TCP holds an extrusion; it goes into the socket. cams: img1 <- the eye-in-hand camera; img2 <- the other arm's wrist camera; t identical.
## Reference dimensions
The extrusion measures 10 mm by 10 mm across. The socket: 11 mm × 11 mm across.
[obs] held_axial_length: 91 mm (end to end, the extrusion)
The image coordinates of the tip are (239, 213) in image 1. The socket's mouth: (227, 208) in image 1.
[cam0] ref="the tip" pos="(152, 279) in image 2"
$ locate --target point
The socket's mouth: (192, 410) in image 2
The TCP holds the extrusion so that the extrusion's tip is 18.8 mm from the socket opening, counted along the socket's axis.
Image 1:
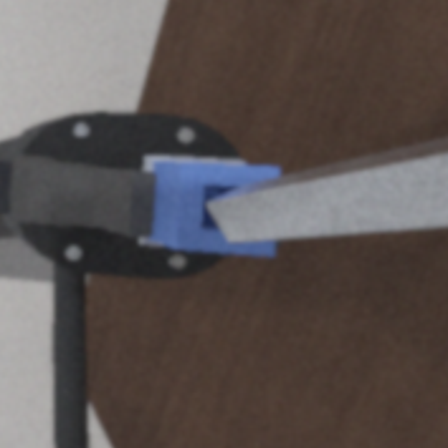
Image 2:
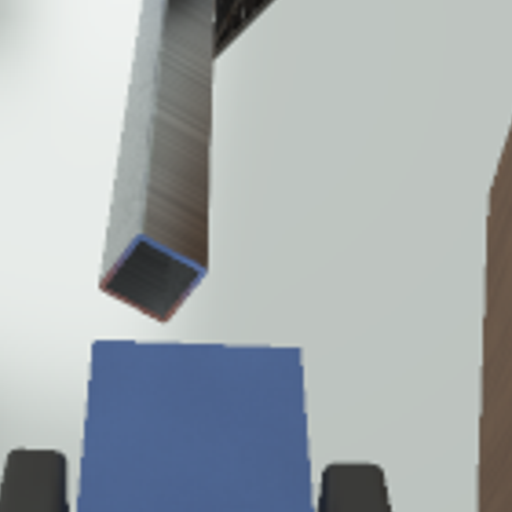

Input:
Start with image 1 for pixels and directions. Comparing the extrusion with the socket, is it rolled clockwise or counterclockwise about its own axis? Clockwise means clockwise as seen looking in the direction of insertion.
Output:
Counterclockwise

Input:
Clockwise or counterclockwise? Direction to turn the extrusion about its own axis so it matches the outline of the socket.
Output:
Clockwise

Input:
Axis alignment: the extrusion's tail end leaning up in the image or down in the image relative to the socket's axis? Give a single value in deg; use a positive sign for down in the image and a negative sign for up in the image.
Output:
-9

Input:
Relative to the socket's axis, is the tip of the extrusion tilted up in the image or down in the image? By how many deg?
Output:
9° down

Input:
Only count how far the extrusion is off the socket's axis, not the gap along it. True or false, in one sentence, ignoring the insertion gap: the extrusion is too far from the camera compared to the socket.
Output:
False, it is not too far from the camera.

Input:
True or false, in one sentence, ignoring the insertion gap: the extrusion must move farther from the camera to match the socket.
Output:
True, it must move farther from the camera.
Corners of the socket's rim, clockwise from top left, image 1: (204, 184), (254, 187), (251, 232), (201, 229)
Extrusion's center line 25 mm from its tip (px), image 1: (304, 203)
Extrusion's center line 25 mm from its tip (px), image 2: (162, 166)
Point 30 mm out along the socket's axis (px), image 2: (195, 216)
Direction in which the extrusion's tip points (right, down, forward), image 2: [-0.05, 0.44, -0.89]
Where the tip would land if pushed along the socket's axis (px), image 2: (146, 407)
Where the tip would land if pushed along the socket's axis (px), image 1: (204, 207)

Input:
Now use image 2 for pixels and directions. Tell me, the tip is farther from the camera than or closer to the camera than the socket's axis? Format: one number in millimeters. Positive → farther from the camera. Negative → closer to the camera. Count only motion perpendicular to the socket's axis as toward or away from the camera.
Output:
-0.1

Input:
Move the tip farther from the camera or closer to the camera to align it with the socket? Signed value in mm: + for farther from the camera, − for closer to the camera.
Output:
0.1
